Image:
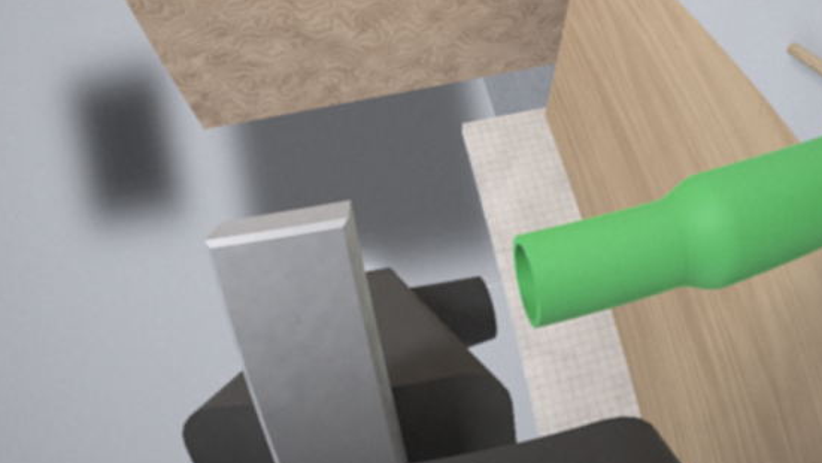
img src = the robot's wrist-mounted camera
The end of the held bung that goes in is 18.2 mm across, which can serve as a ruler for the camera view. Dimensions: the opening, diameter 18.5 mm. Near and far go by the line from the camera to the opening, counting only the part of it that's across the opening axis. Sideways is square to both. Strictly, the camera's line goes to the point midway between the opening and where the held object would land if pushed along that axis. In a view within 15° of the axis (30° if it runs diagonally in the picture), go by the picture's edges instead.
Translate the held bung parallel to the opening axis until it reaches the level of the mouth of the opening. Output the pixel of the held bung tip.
[527, 298]
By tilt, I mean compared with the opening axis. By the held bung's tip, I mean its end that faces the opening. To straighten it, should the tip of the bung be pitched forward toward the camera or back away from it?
The tip should be pitched forward toward the camera.
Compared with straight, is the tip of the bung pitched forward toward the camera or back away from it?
The tip is pitched back away from the camera.
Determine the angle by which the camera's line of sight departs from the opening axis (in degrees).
79°
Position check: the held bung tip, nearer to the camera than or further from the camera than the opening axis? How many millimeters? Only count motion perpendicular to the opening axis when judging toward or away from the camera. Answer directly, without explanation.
Further, 2.2 mm
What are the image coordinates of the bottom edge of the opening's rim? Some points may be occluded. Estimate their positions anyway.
[533, 320]
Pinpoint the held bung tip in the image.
[486, 307]
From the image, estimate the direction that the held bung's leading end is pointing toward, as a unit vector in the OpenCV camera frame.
[0.98, -0.19, 0.11]
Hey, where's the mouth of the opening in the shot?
[525, 282]
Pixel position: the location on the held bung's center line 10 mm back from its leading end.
[444, 318]
